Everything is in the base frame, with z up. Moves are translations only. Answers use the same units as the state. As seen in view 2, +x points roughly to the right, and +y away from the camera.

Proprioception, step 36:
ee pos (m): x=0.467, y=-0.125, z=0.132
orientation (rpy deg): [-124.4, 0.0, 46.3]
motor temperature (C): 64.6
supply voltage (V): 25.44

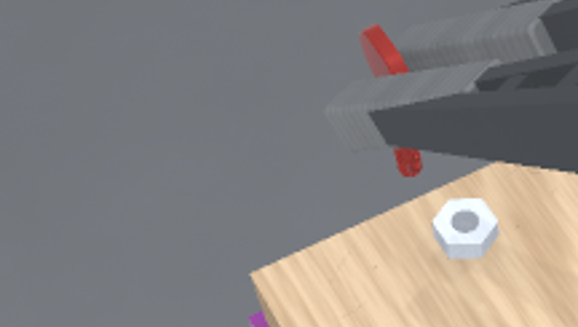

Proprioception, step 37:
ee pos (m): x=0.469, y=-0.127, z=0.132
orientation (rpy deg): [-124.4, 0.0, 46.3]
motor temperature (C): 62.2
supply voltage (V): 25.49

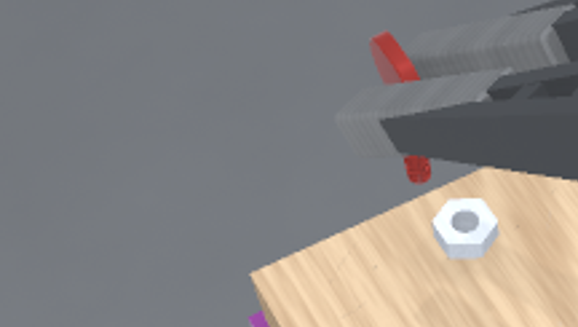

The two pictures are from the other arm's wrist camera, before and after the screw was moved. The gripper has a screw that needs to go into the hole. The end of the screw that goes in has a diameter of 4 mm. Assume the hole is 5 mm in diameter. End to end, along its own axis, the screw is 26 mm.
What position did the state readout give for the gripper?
x=0.469, y=-0.127, z=0.132
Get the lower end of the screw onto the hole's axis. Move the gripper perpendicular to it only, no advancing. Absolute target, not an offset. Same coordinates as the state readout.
x=0.476, y=-0.124, z=0.132
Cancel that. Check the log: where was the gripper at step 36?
x=0.467, y=-0.125, z=0.132
